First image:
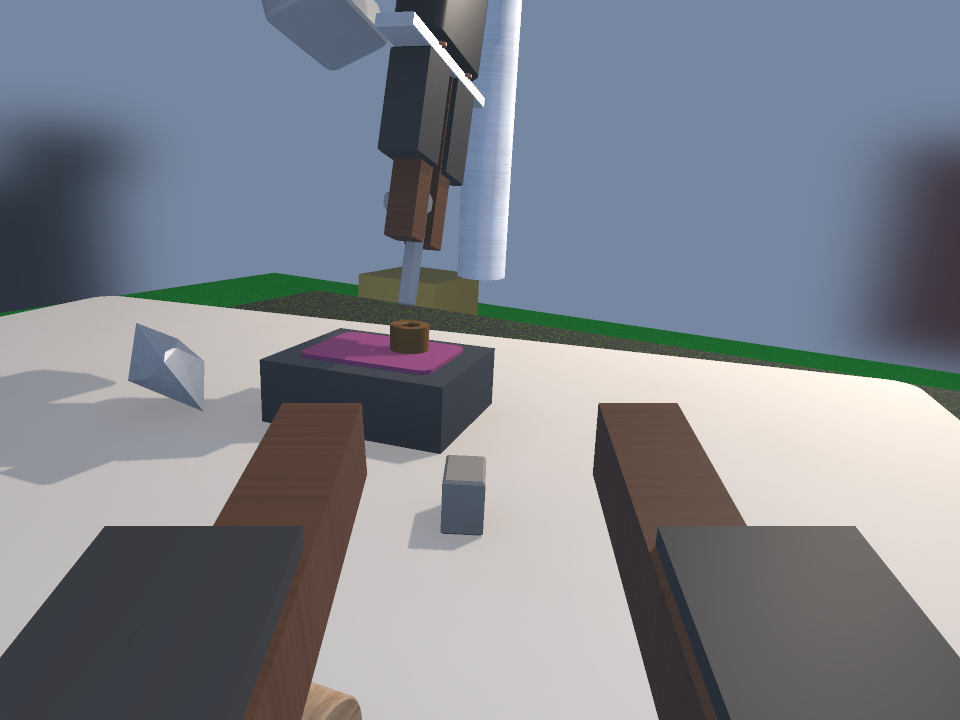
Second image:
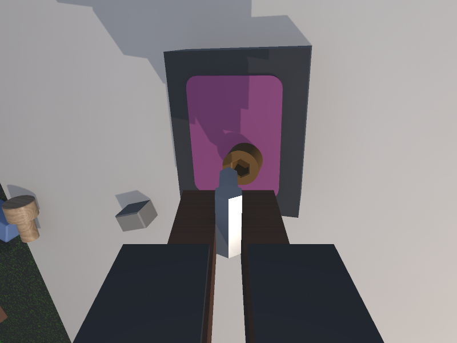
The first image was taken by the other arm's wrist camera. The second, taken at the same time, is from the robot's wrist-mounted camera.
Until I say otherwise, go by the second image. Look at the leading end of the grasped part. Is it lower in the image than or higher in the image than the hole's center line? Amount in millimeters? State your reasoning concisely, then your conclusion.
Leading end at (228, 175), hole at (240, 168)
Gap along the axis ≈ 10.5 mm
Pushed straight in, it lands at (233, 166)
Its miss has a component of 0.7 px up in the image
Scale that way ≈ 1.75 px/mm
Offset = 0.7 / 1.75 = 0.4 mm
So: Higher, 0.4 mm
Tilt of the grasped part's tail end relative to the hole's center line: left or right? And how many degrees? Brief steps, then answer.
Leading end at (228, 175)
50 mm back along its center line: (228, 237)
If it were straight, that would be at (189, 235)
The difference has a component of 37.9 px right
At about 2.82 px/mm, that's 37.9 / 2.82 = 13.4 mm
Its tail end leans asin(13.4 / 50) = 16° that way, so its leading end points left
So: Right, 16°
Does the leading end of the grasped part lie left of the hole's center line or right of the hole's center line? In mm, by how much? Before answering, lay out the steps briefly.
Leading end at (228, 175), hole at (240, 168)
Gap along the axis ≈ 10.5 mm
Pushed straight in, it lands at (233, 166)
Its miss has a component of 6.3 px left
Scale that way ≈ 1.87 px/mm
Offset = 6.3 / 1.87 = 3.4 mm
So: Left, 3.4 mm
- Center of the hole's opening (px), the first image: (409, 324)
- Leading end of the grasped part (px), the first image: (406, 304)
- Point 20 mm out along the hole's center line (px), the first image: (410, 284)
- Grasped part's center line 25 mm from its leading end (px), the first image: (413, 253)
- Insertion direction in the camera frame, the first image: [-0.05, 0.96, 0.27]
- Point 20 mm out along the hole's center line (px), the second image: (230, 185)
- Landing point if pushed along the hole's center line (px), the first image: (406, 325)
